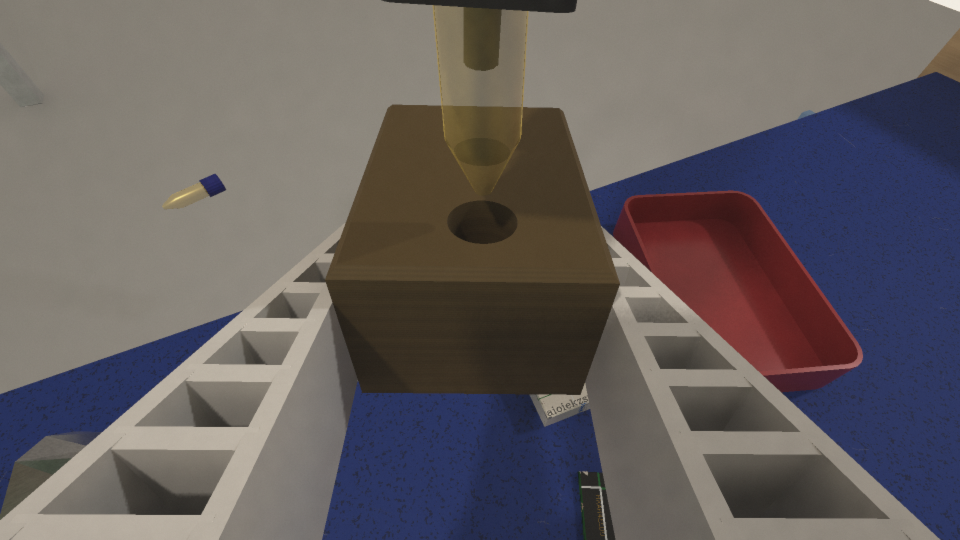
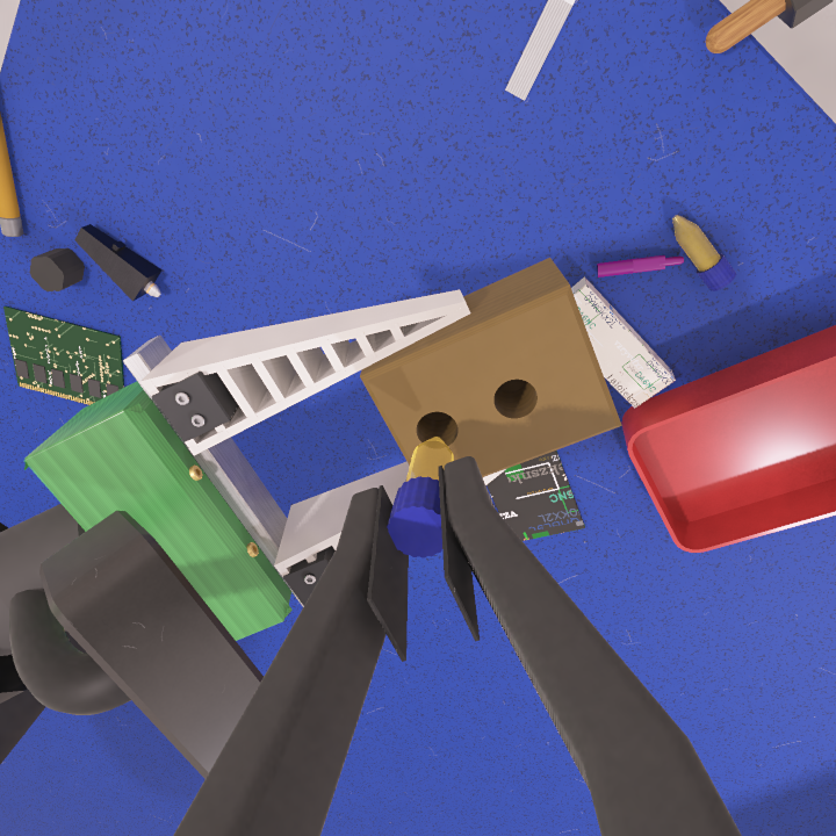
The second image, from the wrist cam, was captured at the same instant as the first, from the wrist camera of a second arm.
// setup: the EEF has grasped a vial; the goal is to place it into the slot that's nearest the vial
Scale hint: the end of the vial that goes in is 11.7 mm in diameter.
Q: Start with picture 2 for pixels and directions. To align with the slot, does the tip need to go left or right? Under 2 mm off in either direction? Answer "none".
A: none

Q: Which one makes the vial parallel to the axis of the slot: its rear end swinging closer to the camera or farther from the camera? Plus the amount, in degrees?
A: 0°

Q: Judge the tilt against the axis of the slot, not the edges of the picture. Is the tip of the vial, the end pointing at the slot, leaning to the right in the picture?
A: Yes
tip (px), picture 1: (483, 190)
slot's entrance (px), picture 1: (482, 220)
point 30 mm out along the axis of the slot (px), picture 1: (487, 40)
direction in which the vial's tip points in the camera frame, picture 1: [0.02, 0.67, 0.74]
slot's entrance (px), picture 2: (437, 430)
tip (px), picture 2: (436, 441)
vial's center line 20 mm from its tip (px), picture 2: (429, 476)
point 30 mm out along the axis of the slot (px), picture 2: (435, 484)
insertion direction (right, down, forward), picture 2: [0.05, -0.45, 0.89]
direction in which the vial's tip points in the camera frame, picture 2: [0.13, -0.44, 0.89]
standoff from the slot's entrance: 6.6 mm
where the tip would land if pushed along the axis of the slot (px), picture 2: (437, 430)
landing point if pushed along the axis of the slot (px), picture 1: (482, 221)

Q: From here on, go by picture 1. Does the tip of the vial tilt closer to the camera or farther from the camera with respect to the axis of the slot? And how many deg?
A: 4° farther

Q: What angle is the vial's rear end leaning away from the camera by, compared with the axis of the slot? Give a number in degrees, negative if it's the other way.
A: -4
